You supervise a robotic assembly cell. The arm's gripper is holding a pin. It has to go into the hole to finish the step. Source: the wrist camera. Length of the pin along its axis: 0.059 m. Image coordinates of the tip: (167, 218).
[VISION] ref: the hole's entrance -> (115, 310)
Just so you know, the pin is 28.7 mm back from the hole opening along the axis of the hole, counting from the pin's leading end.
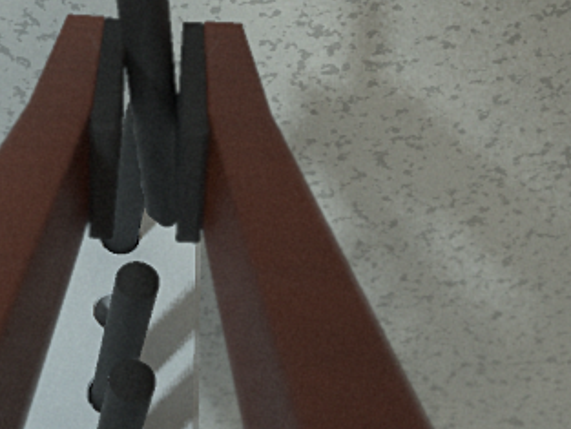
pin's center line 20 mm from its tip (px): (156, 123)
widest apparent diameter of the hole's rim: 41 px
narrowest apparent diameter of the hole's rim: 36 px
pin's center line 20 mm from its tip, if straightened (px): (192, 124)
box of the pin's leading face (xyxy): [157, 210, 177, 227]
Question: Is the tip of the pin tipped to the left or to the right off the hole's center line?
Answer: right
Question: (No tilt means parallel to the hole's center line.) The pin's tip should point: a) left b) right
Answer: a
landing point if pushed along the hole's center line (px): (139, 324)
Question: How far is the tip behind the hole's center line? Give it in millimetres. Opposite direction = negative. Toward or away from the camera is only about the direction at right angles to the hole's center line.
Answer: -1.3
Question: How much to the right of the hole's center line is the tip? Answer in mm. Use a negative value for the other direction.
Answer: 4.0
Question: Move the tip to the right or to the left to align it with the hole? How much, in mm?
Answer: 4.0 mm left
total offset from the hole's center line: 4.2 mm
